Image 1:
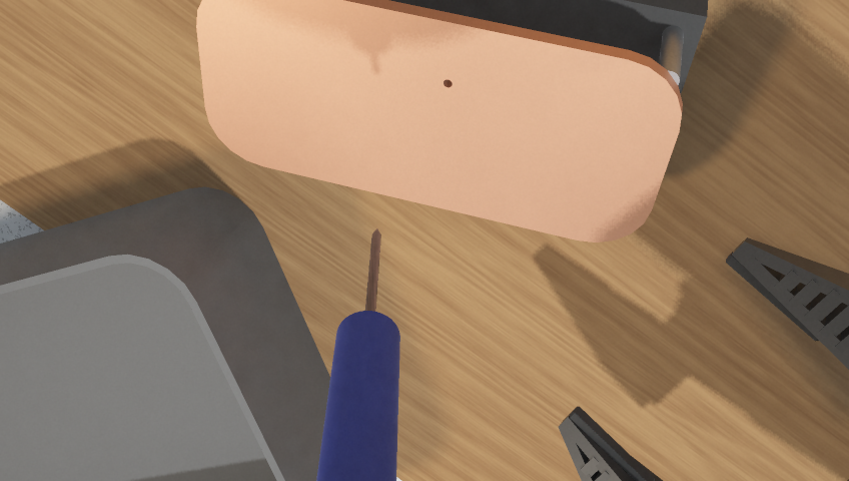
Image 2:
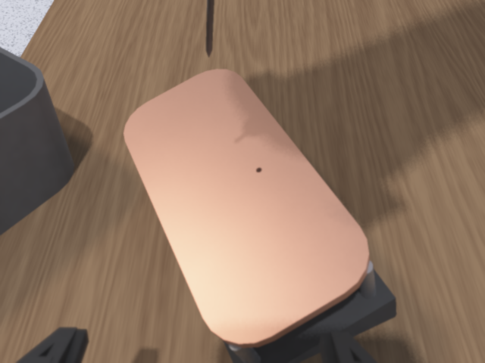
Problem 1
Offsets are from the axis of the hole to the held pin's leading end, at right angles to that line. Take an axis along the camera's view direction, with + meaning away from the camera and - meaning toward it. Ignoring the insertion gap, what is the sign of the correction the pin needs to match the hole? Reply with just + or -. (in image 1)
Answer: -
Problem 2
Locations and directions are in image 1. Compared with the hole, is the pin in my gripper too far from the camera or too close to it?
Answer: It's too far from the camera.
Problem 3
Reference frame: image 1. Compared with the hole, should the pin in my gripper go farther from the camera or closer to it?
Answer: It should go closer to the camera.
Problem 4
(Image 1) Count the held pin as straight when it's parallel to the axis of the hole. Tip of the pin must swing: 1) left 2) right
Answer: 2
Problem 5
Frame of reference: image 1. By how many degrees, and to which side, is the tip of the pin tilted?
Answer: 9° to the left
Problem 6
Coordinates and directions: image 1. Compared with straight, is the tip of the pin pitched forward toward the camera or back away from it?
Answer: The tip is pitched back away from the camera.
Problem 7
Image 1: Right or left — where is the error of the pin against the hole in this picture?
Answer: Left
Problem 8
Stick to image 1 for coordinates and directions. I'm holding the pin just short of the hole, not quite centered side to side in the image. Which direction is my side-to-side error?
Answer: Leftward.
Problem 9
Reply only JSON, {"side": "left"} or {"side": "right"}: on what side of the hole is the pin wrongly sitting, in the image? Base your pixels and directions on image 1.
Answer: {"side": "left"}
